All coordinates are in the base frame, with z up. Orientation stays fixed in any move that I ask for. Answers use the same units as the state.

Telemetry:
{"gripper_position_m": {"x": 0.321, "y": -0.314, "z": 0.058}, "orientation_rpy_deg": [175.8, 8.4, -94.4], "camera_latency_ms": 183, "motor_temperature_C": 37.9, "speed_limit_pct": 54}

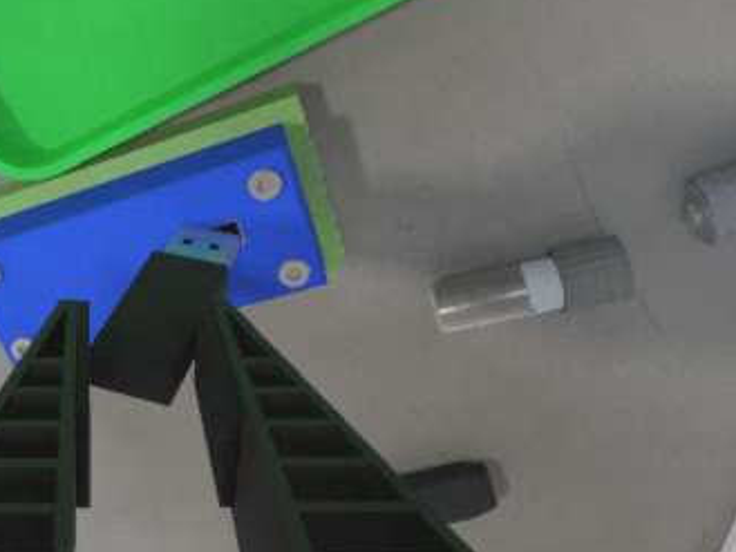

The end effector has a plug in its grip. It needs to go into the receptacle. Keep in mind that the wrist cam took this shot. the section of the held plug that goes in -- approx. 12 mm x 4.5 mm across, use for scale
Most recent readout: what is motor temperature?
37.9 C
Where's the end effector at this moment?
{"x": 0.321, "y": -0.314, "z": 0.058}
